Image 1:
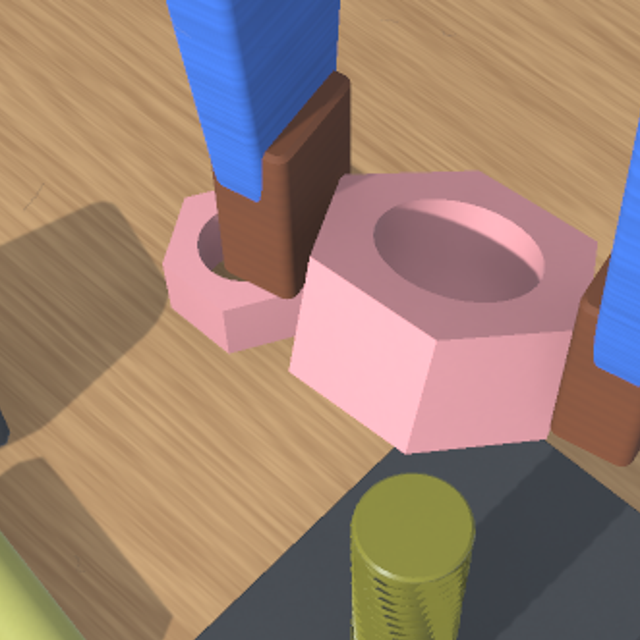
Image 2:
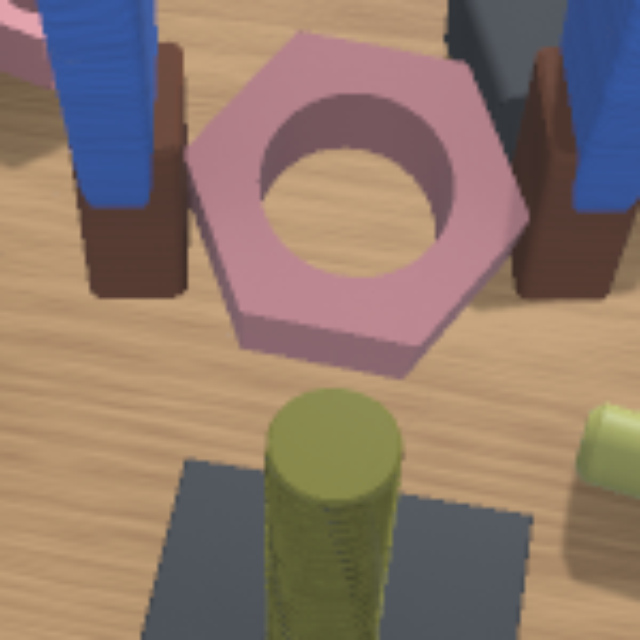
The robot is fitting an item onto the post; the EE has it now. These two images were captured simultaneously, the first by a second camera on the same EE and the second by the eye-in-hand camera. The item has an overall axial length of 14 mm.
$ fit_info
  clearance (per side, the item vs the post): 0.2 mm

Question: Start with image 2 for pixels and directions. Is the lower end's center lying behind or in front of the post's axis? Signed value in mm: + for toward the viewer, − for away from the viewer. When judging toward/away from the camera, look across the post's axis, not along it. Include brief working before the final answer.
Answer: Image 2: lower end at [346, 231], post at [334, 443]
Image 1: lower end at [428, 362], post at [413, 524]
Let g be the gap along the axis, d the offset away from image 2's camera, and s the offset to the right in image 2
s ≈ 0.0 mm
In image 2 it looks 19.5 mm out along the axis: 0.51 g + 0.86 d = 19.5
In image 1 it looks 16.4 mm out along the axis: 0.44 g - 0.78 d + 0.45 s = 16.4
Solving: g = 37.8 mm, d = 0.3 mm
=> -0.3
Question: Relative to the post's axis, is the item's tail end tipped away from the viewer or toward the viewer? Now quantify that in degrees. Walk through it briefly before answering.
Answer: If it were straight, the item would be seen about 39° from end-on
It's seen about 18° from end-on
Its tail end leans 39 - 18 = 21° toward the viewer, so its lower end points away from the viewer
=> 21 degrees toward
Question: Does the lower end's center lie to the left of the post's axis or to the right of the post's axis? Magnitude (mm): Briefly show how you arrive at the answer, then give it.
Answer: Lower end at [346, 231], post at [334, 443]
Gap along the axis ≈ 37.6 mm
Pushed straight on, it lands at [334, 442]
Its miss has a component of 0.1 px to the left
Scale that way ≈ 8.94 px/mm
Offset = 0.1 / 8.94 = 0.0 mm
=> 0.0 mm
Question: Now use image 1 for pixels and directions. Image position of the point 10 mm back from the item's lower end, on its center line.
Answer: [450, 280]
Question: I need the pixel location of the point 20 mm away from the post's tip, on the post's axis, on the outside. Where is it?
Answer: [420, 447]
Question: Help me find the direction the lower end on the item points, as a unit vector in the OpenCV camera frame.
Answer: [-0.17, 0.67, 0.72]
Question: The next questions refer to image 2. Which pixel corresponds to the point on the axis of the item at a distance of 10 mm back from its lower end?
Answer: [354, 196]
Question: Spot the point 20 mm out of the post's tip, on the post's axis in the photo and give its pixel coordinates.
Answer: [340, 341]
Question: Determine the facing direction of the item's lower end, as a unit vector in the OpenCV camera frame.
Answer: [0.00, 0.12, 0.99]
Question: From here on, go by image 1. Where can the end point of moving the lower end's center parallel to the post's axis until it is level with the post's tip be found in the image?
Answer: [413, 525]
